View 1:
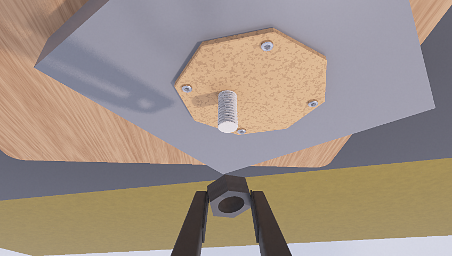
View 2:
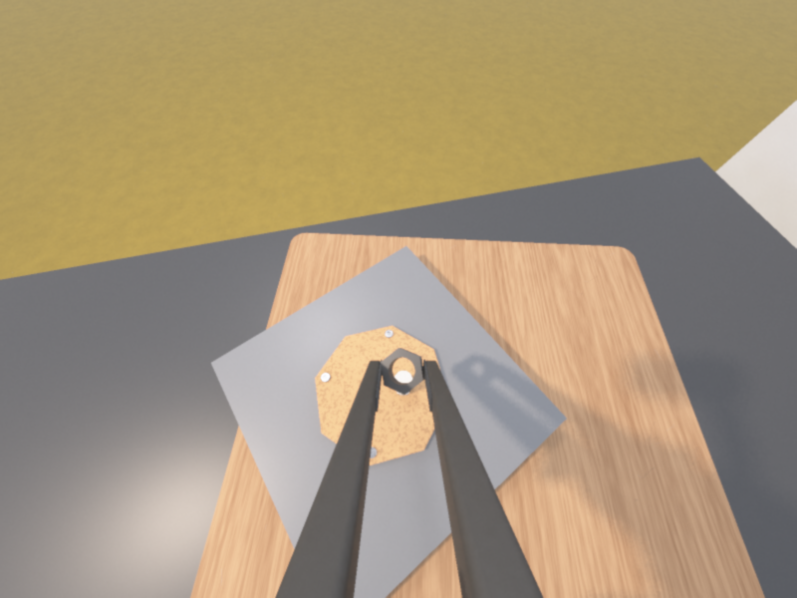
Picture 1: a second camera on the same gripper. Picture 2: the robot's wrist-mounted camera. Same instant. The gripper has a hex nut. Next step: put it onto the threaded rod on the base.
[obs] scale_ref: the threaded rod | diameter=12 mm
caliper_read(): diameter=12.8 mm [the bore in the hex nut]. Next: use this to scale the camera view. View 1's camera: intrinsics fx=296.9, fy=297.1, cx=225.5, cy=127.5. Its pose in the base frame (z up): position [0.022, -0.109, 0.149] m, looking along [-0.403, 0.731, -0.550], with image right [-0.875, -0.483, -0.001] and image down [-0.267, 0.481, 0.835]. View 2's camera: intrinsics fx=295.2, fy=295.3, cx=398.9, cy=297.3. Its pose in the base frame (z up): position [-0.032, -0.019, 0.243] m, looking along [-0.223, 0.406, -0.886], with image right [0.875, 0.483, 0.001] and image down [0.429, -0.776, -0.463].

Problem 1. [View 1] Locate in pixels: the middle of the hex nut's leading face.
[227, 188]
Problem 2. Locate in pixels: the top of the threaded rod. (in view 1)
[227, 127]
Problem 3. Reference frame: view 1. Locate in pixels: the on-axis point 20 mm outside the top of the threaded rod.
[227, 158]
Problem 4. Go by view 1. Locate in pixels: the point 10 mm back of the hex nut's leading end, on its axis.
[231, 204]
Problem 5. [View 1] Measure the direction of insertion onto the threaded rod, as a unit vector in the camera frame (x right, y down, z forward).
[0.00, -0.83, 0.55]
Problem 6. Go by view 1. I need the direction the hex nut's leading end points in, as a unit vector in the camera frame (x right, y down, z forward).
[-0.18, -0.63, 0.76]
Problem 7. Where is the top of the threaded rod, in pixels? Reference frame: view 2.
[403, 379]
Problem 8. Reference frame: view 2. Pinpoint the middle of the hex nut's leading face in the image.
[404, 369]
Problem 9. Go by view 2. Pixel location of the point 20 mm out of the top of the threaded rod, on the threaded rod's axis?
[403, 372]
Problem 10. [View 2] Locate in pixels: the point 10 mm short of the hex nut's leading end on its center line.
[401, 371]
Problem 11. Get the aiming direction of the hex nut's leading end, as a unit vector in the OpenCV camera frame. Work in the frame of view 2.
[0.18, 0.18, 0.97]
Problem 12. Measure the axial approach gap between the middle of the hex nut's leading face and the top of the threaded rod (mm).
38.6
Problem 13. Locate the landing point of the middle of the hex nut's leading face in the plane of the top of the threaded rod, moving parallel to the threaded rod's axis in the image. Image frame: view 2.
[403, 385]
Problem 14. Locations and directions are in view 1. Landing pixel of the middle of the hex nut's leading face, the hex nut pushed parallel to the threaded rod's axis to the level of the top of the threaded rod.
[227, 124]
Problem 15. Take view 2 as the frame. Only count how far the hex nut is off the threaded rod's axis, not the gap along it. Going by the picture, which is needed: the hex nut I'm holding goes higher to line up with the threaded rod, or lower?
higher
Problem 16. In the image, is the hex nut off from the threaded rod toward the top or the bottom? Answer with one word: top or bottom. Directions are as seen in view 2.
bottom
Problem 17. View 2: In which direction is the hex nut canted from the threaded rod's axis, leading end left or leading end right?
right
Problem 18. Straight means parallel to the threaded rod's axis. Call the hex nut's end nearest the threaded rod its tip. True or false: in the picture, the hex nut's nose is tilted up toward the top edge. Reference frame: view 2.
True
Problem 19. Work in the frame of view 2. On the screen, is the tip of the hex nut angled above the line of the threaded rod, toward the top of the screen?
Yes
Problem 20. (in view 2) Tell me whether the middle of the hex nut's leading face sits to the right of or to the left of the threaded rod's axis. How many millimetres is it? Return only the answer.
0.2 mm right
